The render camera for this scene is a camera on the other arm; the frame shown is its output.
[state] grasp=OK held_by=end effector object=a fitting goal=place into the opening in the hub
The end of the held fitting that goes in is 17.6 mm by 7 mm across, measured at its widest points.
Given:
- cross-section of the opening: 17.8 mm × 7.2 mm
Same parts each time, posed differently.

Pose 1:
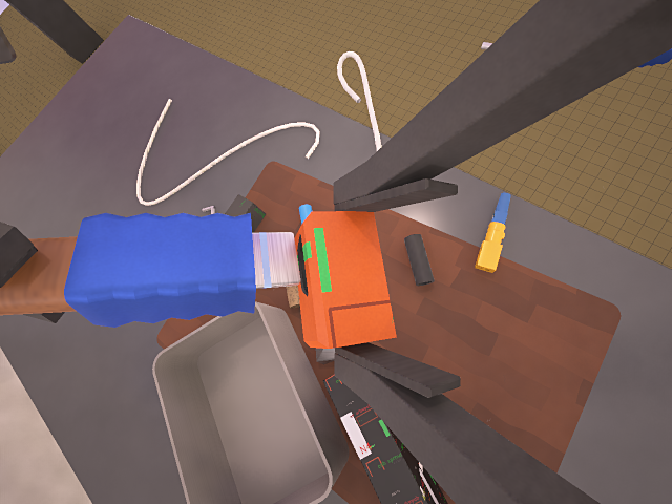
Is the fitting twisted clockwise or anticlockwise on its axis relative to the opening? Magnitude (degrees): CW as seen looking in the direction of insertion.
anticlockwise, 16 degrees
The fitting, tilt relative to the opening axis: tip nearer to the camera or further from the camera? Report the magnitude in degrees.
0 degrees
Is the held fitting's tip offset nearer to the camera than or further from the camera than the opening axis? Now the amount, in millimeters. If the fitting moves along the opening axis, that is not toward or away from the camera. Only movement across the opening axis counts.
nearer, 0.8 mm
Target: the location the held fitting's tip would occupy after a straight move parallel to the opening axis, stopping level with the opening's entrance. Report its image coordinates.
[302, 261]
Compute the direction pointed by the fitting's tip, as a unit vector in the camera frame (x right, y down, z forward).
[0.95, -0.04, 0.31]

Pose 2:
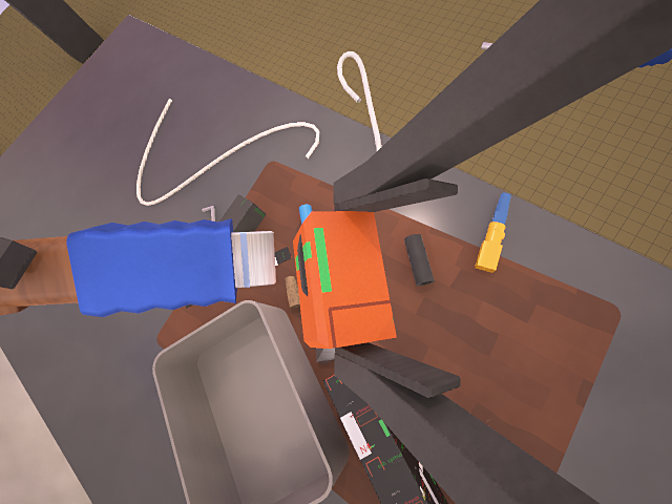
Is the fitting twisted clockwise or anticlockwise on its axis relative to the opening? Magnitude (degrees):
clockwise, 27 degrees
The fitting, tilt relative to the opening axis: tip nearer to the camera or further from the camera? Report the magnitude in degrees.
nearer, 3 degrees
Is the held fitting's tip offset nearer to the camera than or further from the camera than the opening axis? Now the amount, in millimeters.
further, 10.2 mm
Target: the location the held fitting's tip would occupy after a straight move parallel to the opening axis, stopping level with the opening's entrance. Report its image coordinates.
[294, 254]
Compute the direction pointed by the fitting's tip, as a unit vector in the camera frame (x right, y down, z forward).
[0.96, -0.06, 0.27]

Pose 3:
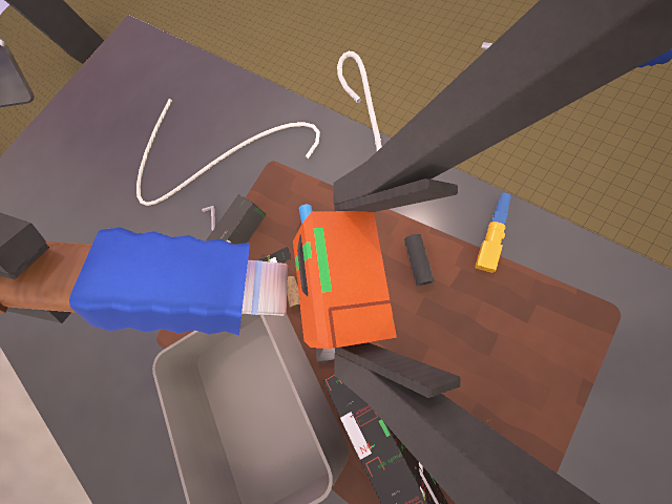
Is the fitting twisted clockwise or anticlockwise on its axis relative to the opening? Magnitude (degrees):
anticlockwise, 15 degrees
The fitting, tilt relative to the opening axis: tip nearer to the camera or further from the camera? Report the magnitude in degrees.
nearer, 2 degrees
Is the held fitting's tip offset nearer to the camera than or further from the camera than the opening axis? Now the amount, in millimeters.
further, 6.6 mm
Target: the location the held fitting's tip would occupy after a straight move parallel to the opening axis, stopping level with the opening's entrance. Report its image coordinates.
[299, 290]
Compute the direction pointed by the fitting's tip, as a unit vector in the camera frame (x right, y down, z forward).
[0.96, 0.11, 0.27]

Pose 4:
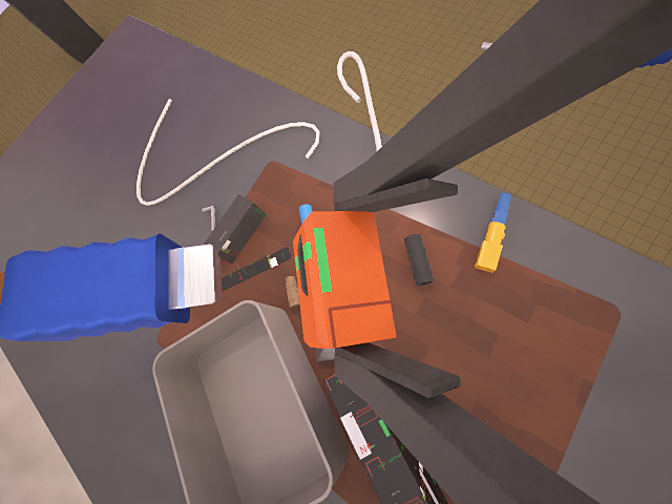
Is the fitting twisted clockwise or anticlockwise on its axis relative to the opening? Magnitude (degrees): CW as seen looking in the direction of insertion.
anticlockwise, 2 degrees
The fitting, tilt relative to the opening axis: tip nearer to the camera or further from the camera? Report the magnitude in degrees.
nearer, 15 degrees
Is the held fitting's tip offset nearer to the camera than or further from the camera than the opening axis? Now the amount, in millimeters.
further, 5.7 mm
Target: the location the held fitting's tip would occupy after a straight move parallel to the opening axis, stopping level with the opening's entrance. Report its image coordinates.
[298, 268]
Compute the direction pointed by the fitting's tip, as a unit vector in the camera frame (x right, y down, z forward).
[0.99, -0.13, 0.07]

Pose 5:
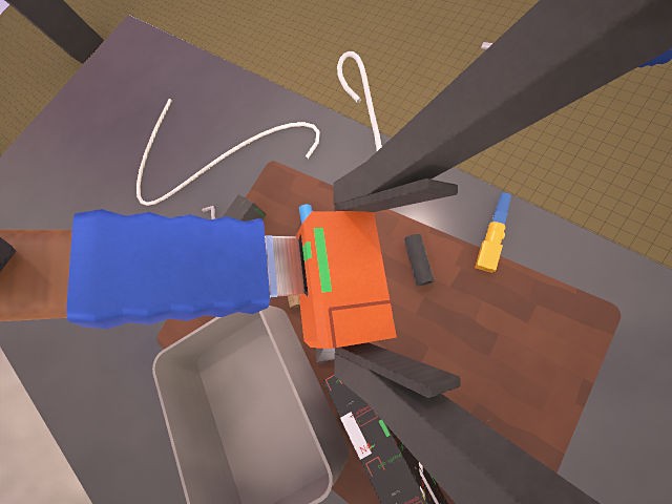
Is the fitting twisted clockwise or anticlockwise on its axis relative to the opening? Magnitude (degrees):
0 degrees
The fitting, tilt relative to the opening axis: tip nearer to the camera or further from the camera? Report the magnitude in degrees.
further, 12 degrees
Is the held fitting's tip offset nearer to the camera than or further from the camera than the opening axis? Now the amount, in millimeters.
further, 0.1 mm
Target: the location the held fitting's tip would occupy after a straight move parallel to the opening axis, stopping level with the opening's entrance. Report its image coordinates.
[301, 266]
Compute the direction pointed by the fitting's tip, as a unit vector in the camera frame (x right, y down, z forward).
[0.86, 0.00, 0.50]

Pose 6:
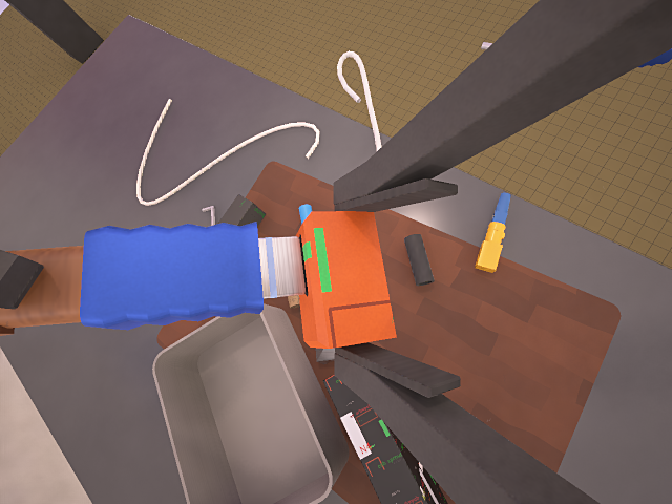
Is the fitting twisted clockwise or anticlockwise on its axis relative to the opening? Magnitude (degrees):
0 degrees
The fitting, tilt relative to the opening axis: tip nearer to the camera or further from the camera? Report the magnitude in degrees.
0 degrees
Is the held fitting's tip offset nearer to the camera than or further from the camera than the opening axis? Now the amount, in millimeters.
0.0 mm
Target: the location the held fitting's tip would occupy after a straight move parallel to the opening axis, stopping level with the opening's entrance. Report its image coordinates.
[301, 266]
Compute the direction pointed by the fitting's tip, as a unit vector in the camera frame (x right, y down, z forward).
[0.95, -0.06, 0.32]

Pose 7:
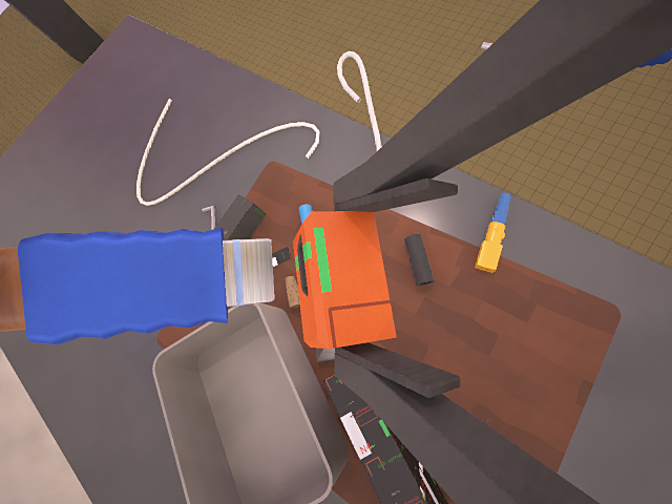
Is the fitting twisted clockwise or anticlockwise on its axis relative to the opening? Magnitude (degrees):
clockwise, 18 degrees
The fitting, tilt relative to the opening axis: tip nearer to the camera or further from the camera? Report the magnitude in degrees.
0 degrees
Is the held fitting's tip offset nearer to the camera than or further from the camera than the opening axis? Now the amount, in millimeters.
nearer, 2.8 mm
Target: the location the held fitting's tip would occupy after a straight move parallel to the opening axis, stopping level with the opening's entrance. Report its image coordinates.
[303, 266]
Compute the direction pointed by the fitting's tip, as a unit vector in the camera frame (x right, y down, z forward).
[0.95, -0.06, 0.32]
